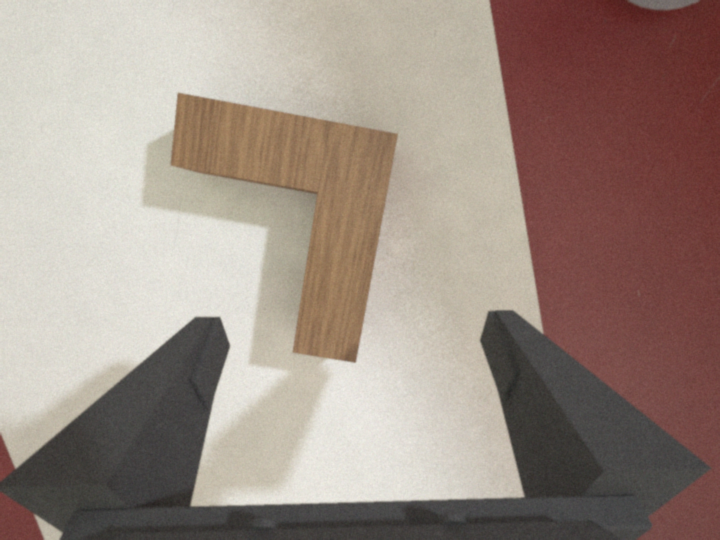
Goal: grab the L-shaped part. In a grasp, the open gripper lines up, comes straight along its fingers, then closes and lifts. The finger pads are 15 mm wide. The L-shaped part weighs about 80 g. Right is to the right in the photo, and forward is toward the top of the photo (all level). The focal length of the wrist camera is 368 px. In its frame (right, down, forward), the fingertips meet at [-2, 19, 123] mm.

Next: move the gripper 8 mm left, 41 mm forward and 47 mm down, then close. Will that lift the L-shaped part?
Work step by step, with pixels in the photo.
Open fingertips: [238, 209] and [432, 205]
Their height above the table: 21 mm
Way in: clear.
The fingers overlap it by 12 mm from their tips.
Width at the pads: 31 mm
Once gripped, the pads press on it about 5° from head-on.
Weight: about 80 g
Center of mass: [312, 209]
The pads can hold that.
Answer: Yes.
